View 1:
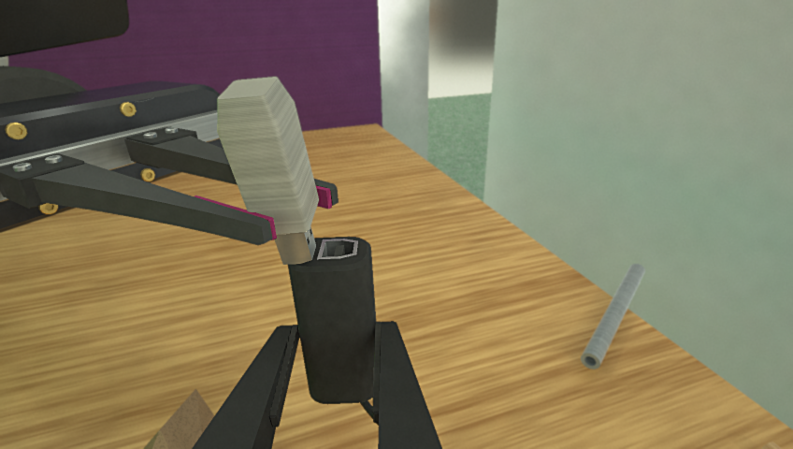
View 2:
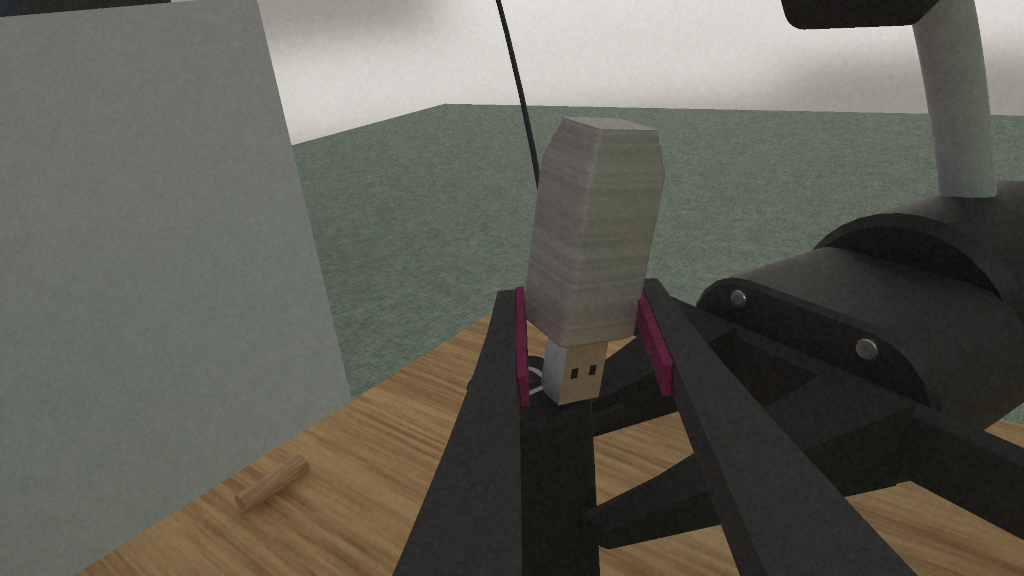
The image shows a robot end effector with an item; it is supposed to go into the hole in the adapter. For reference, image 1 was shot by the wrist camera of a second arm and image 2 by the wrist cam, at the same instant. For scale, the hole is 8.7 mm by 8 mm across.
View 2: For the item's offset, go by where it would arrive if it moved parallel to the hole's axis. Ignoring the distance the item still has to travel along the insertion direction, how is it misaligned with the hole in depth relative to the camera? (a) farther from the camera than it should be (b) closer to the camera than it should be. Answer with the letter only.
b
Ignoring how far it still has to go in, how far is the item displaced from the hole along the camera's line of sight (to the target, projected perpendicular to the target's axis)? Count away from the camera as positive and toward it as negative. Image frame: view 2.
-6 mm
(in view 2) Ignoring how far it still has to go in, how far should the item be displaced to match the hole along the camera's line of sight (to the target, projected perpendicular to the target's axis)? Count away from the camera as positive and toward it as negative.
+6 mm
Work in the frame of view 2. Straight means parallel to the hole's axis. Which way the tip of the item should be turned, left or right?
It should be turned to the right.
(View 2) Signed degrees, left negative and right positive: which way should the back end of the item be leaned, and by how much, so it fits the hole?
-12°
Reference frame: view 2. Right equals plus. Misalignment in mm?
9 mm
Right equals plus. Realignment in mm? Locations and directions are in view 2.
-9 mm
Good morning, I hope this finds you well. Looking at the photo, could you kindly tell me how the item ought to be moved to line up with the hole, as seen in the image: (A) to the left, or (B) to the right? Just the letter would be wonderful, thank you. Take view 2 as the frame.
A
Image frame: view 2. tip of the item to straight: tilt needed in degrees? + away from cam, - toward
+3°
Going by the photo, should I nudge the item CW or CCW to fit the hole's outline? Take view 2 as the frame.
Nudge it 4° CCW.
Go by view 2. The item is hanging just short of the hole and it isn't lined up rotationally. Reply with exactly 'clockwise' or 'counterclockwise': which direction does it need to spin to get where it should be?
counterclockwise
